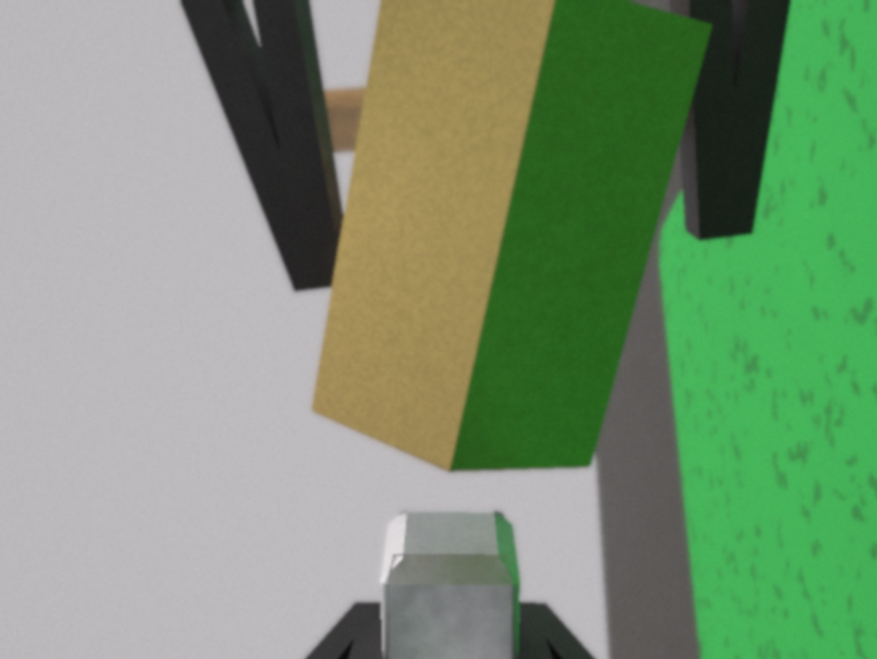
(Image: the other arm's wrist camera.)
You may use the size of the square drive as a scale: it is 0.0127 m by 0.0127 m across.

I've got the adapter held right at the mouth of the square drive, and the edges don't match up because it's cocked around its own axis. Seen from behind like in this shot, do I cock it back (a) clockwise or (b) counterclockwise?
b
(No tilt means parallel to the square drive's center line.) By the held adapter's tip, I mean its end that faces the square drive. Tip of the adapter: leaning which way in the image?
Left
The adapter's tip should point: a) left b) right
b
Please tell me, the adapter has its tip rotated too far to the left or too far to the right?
Too far to the left.
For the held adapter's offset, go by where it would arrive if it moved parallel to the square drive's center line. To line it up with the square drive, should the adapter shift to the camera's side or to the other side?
the other side
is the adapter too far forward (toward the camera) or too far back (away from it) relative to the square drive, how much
too far forward, 6 mm
